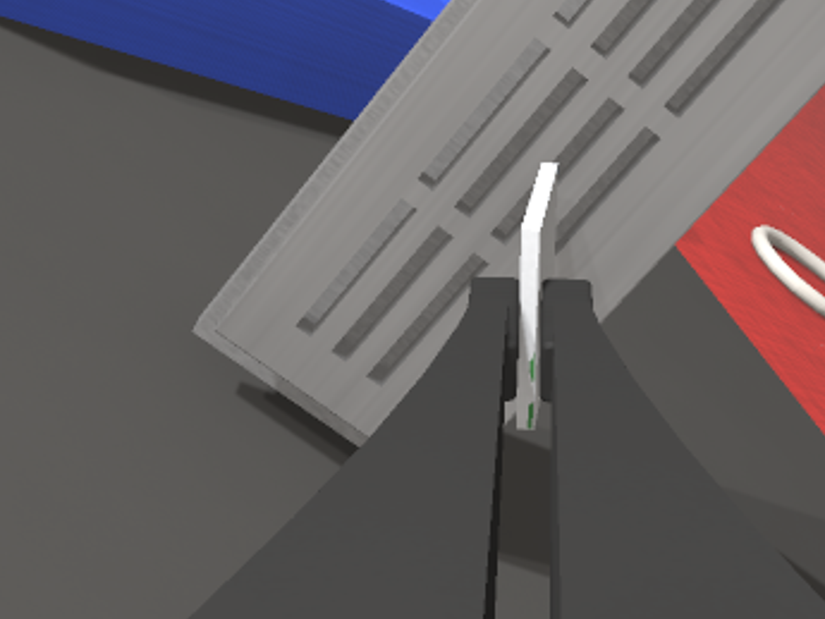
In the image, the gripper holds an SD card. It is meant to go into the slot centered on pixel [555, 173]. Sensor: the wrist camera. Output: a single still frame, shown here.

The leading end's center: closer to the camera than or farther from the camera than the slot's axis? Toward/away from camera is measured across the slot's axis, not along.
Farther

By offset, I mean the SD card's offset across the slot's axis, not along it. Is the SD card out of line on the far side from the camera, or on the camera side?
On the far side from the camera, 9.4 mm.

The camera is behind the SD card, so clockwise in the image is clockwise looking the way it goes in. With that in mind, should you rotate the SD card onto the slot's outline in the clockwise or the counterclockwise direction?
Rotate it in the clockwise direction.

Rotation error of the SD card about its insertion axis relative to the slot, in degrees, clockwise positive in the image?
-38

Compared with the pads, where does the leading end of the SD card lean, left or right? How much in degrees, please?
4° right

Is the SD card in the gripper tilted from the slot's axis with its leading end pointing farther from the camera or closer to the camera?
Farther

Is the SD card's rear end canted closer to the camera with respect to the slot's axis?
Yes

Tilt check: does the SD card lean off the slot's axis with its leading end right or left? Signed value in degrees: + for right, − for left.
4

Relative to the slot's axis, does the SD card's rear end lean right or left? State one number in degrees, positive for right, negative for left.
-4

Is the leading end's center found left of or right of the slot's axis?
Left

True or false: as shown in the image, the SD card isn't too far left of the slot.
False

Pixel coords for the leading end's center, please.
[547, 251]

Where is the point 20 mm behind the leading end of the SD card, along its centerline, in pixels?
[535, 298]

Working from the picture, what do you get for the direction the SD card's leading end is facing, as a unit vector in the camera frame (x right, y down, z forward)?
[0.11, -0.34, 0.94]

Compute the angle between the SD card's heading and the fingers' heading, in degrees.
7

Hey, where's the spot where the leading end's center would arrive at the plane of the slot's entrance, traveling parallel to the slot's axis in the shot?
[547, 239]

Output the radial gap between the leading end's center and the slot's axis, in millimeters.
9.4
